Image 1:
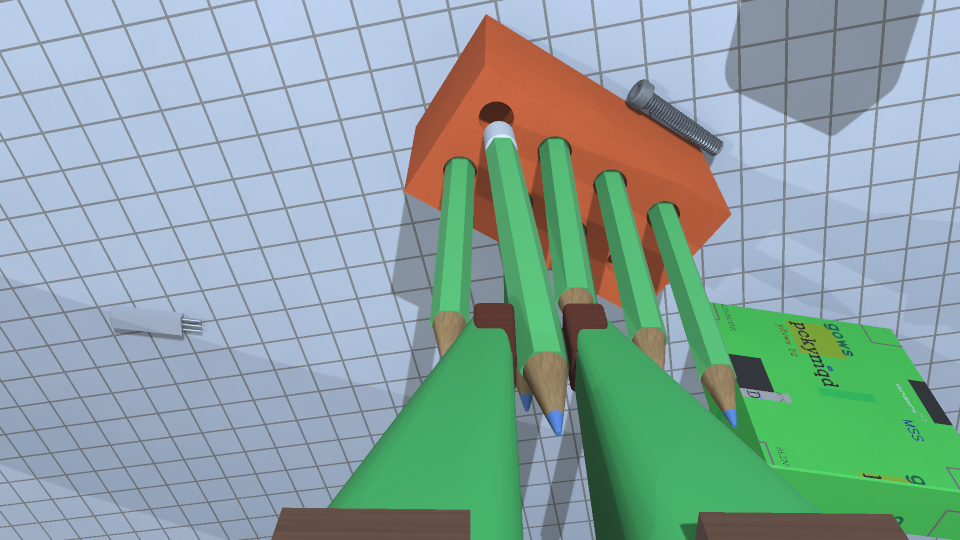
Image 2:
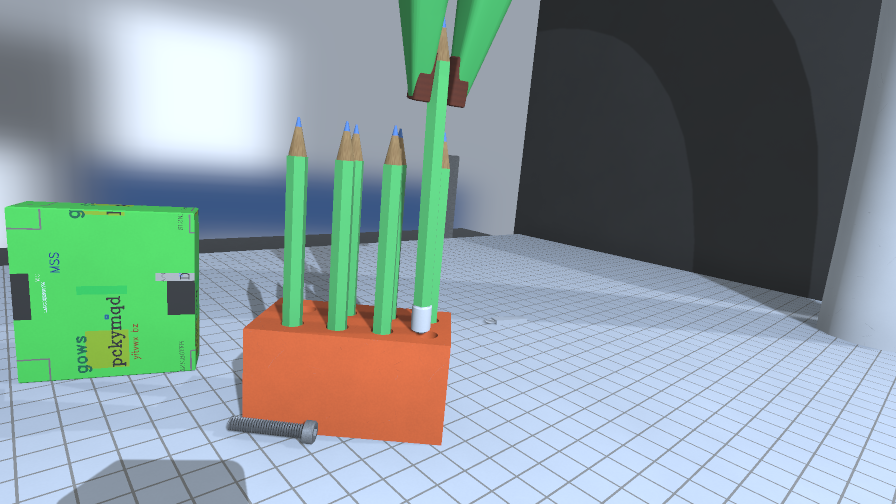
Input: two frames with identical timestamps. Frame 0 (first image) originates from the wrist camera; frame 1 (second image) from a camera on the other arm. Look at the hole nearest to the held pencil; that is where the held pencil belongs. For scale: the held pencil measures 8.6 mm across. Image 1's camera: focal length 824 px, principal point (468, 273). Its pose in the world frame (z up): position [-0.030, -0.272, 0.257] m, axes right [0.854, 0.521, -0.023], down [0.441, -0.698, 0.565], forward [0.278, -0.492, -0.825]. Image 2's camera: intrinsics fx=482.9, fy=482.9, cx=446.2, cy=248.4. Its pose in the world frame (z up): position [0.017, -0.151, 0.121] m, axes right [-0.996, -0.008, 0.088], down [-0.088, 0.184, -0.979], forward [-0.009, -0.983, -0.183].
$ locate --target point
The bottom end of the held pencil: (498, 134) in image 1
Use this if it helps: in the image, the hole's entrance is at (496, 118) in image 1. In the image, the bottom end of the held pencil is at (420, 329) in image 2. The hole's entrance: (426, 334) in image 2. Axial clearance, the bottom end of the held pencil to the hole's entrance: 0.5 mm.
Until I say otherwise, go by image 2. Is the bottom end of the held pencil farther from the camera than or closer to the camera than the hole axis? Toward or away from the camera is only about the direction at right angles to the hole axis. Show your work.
Image 2: leading end at (420, 329), hole at (426, 334)
Image 1: leading end at (498, 134), hole at (496, 118)
Let g be the gap along the axis, d the offset away from image 2's camera, and s the offset to the right in image 2
s ≈ -3.0 mm
In image 2 it looks 1.8 mm out along the axis: 0.93 g + 0.35 d = 1.8
In image 1 it looks 4.6 mm out along the axis: 0.4 g + 0.78 d - 0.48 s = 4.6
Solving: g = 0.5 mm, d = 3.8 mm
So: farther
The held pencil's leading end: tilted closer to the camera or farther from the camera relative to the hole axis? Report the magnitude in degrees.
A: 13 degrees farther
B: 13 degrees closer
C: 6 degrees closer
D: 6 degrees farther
D
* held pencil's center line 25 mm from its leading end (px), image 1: (505, 168)
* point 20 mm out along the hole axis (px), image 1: (496, 150)
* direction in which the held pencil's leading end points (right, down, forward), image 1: [-0.04, -0.49, 0.87]
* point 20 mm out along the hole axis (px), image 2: (430, 290)
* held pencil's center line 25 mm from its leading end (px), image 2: (424, 276)
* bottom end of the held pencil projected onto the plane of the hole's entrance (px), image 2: (420, 330)
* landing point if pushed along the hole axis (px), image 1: (498, 134)
